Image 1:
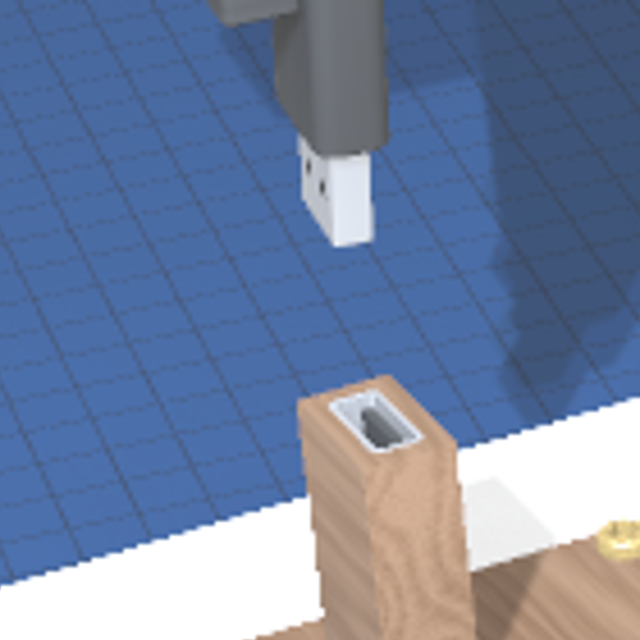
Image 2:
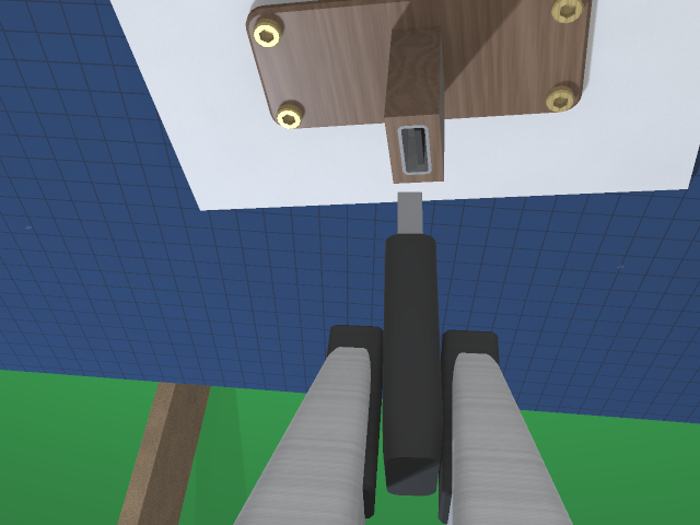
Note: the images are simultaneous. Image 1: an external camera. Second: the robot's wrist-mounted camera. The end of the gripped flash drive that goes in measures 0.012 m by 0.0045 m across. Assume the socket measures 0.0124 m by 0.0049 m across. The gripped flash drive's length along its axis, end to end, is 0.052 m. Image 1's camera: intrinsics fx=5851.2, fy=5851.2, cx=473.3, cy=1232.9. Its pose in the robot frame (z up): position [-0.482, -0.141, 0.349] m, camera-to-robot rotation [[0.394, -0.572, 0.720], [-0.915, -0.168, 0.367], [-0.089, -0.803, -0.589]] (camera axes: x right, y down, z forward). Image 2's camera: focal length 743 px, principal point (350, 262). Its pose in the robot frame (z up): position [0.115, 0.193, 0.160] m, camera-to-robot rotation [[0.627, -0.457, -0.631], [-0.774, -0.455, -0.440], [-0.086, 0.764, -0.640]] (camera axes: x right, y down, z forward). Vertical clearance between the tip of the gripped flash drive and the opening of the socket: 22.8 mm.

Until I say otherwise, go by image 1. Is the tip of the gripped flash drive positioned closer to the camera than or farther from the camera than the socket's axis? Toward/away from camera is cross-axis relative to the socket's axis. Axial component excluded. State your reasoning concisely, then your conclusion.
Image 1: tip at (337, 220), socket at (375, 421)
Image 2: tip at (409, 212), socket at (415, 150)
Let g be the gap along the axis, d the offset away from image 1's camera, and s the offset to the right in image 1
s ≈ -1.7 mm
In image 1 it looks 22.1 mm out along the axis: 0.88 g + 0.47 d = 22.1
In image 2 it looks 11.6 mm out along the axis: 0.66 g - 0.73 d + 0.18 s = 11.6
Solving: g = 22.8 mm, d = 4.3 mm
Answer: Farther
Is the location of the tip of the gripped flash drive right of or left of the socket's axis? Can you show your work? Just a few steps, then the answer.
Tip at (337, 220), socket at (375, 421)
Gap along the axis ≈ 22.8 mm
Pushed straight in, it lands at (358, 404)
Its miss has a component of 14.9 px left
Scale that way ≈ 8.97 px/mm
Offset = 14.9 / 8.97 = 1.7 mm
Answer: Left
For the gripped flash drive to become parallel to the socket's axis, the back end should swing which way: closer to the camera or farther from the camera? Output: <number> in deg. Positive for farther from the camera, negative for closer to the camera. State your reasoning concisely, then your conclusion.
If it were straight, the gripped flash drive would be seen about 64° from end-on
It's seen about 62° from end-on
Its back end leans 64 - 62 = 2° closer to the camera, so its tip points farther from the camera
Answer: 2
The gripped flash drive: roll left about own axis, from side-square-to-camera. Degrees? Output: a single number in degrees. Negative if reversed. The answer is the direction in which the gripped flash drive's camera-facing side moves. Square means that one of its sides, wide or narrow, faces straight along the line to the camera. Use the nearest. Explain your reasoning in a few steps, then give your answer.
Across its tip, its midline runs from (318, 224) to (357, 216)
Square to the camera, that would run from (317, 221) to (358, 219)
So it's rolled about 16° right
Answer: -16
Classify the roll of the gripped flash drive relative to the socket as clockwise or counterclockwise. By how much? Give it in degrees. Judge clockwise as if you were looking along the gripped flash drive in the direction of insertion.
Clockwise, 6°
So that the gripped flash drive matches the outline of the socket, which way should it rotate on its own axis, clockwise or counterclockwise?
Counterclockwise
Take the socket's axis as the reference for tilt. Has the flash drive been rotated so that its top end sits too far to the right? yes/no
yes
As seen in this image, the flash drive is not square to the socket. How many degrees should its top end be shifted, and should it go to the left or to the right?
3 degrees, to the left
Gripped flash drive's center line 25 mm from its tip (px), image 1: (327, 12)
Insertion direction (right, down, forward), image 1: [0.09, 0.80, 0.59]
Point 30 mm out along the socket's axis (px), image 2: (410, 256)
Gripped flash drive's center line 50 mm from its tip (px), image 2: (411, 464)
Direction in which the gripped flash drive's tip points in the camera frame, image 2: [0.04, -0.80, 0.60]
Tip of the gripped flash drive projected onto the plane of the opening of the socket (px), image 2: (413, 134)
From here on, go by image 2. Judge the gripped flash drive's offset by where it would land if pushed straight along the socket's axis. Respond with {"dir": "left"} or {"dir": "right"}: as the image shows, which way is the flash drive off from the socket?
{"dir": "left"}
